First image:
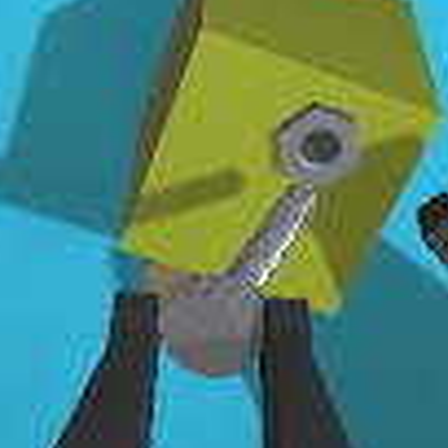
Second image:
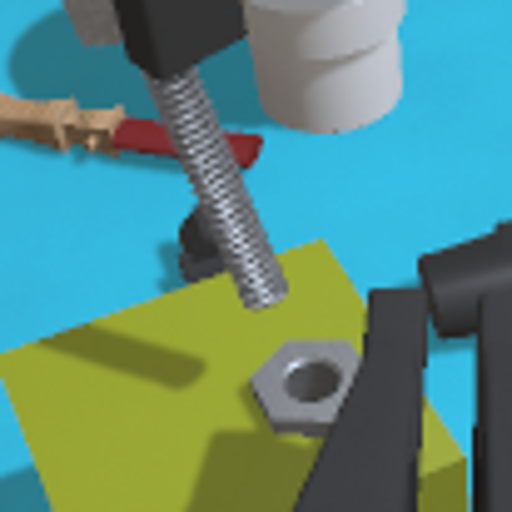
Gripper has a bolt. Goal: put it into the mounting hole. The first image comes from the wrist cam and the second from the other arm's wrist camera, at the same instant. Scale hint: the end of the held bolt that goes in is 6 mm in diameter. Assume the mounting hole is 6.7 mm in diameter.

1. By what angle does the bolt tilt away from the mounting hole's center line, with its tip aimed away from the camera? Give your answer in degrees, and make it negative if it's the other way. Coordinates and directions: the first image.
+4
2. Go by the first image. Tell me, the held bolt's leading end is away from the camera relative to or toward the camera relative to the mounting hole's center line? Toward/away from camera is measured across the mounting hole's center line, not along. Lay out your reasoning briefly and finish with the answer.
The first image: tip at [301, 198], mounting hole at [320, 149]
The second image: tip at [266, 297], mounting hole at [311, 379]
Let g be the gap along the axis, d the offset away from the first image's camera, and s the offset to the right in the first image
s ≈ -3.8 mm
In the first image it looks 7.5 mm out along the axis: 0.49 g + 0.87 d + 0.02 s = 7.5
In the second image it looks 10.5 mm out along the axis: 0.68 g - 0.5 d - 0.54 s = 10.5
Solving: g = 13.3 mm, d = 1.2 mm
Final answer: away
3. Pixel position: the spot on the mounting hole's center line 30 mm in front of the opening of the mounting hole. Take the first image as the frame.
[330, 246]
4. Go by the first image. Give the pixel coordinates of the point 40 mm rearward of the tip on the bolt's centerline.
[206, 333]
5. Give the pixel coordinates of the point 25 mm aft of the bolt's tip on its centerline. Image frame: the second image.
[183, 105]
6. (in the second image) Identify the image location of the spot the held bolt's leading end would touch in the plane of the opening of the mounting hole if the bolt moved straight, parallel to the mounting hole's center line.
[281, 372]
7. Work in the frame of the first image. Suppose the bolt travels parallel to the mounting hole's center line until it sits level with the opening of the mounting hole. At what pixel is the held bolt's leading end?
[298, 158]
